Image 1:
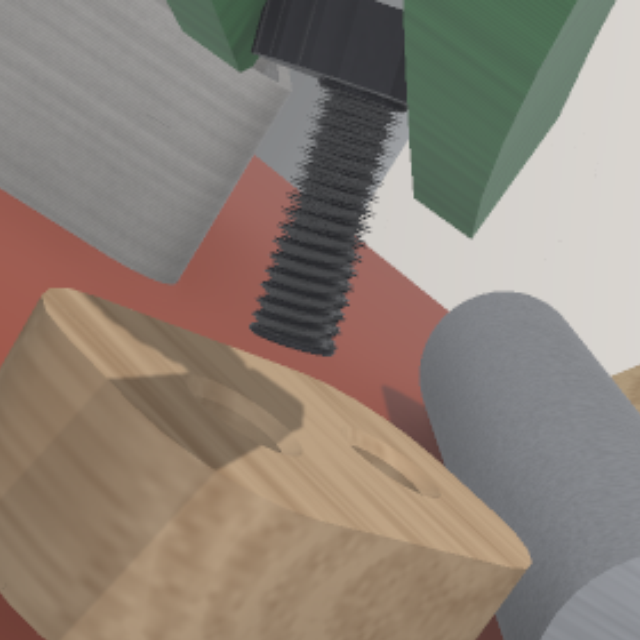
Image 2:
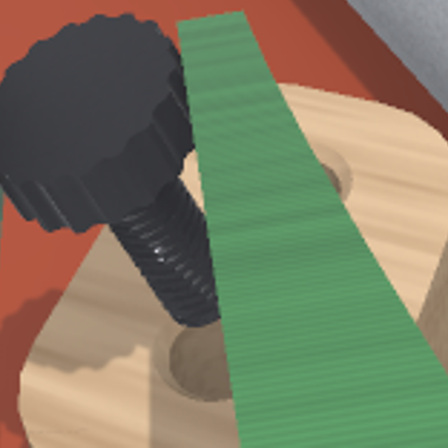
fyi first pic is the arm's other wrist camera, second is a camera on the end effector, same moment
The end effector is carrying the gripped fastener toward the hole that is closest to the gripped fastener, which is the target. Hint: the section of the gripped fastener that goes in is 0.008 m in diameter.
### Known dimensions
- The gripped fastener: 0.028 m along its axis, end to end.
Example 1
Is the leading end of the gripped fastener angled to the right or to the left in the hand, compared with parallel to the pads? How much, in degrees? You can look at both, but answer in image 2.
Right, 16 degrees

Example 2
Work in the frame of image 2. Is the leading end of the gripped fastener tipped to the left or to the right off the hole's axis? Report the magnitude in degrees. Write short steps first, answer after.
Leading end at (204, 292)
20 mm back along its center line: (112, 152)
If it were straight, that would be at (174, 135)
The difference has a component of 64.4 px to the left
At about 11.35 px/mm, that's 64.4 / 11.35 = 5.7 mm
Its back end leans asin(5.7 / 20) = 17° that way, so its leading end points to the right
Answer: Right, 17 degrees
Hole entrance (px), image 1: (244, 415)
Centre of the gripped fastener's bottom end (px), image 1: (291, 342)
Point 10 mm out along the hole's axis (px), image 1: (305, 320)
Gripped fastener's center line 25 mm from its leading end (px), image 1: (376, 46)
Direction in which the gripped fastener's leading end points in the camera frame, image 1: [-0.31, 0.91, 0.29]
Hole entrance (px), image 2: (214, 347)
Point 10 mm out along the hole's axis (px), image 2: (200, 275)
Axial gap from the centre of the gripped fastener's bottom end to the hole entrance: 7.7 mm
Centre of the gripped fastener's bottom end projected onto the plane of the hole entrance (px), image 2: (214, 347)
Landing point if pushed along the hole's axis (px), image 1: (244, 415)

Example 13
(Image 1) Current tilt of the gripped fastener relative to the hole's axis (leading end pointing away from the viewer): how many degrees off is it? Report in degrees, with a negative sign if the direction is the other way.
-3

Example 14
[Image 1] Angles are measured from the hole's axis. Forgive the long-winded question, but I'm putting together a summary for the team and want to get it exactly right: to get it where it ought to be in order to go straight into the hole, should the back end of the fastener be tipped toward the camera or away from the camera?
Toward
